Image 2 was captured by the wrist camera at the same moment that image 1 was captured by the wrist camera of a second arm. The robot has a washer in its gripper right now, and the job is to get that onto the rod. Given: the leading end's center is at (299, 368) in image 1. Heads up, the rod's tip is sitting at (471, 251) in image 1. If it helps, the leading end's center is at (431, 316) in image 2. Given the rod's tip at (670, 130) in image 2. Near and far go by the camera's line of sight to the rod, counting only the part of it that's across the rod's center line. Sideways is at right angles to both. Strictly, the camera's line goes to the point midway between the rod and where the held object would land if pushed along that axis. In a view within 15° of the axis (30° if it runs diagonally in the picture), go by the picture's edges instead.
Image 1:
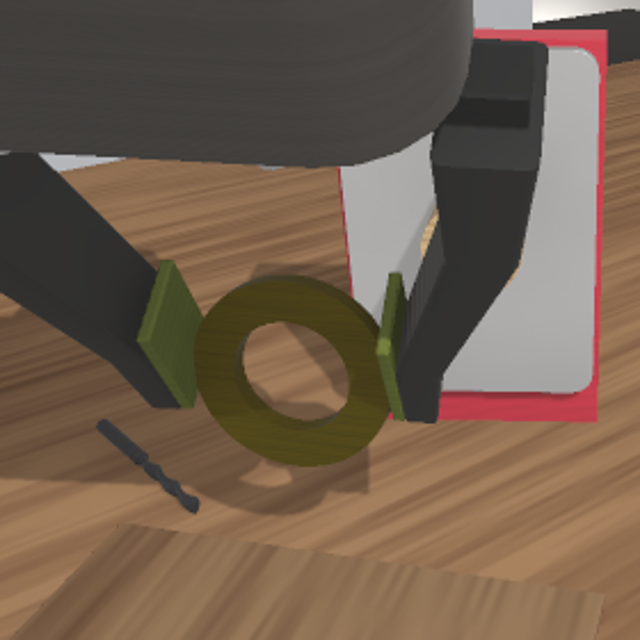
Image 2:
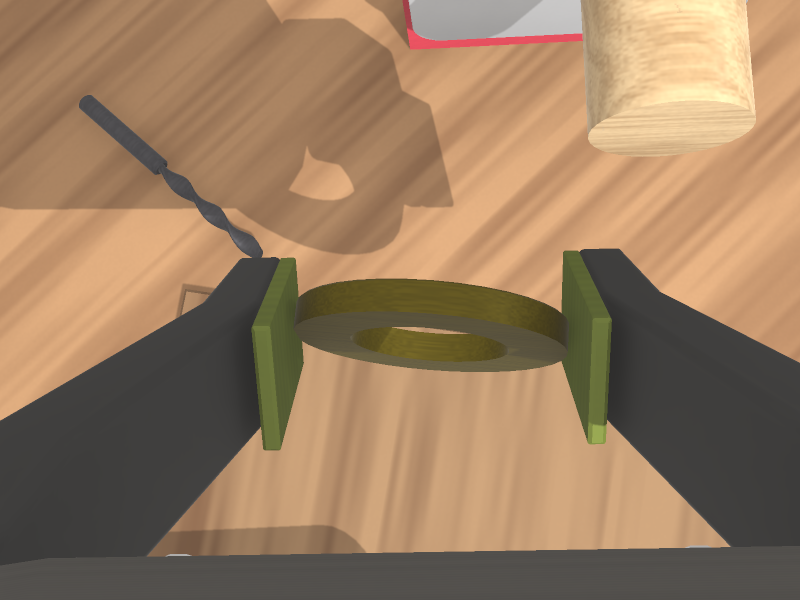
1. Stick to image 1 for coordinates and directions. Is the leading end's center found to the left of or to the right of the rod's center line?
left
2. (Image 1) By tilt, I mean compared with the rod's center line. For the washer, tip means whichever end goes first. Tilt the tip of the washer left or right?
Left
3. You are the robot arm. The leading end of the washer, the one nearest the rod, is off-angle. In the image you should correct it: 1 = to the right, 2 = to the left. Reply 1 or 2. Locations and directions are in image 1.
2
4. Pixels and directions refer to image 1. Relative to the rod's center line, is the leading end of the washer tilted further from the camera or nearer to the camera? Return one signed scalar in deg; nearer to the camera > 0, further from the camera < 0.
-2
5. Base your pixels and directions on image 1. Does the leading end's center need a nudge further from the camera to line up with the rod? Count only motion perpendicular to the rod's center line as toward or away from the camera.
no
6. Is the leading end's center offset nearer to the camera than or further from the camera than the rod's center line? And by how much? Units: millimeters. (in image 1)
30.1 mm further
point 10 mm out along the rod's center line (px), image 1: (466, 269)
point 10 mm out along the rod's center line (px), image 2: (675, 200)
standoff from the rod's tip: 22.1 mm
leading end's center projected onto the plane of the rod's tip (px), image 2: (428, 178)
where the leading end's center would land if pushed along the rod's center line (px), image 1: (324, 320)
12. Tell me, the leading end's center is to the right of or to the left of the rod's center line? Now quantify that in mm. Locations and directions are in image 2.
35.5 mm left
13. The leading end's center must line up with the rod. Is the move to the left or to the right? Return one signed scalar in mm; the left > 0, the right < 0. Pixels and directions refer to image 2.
-35.5
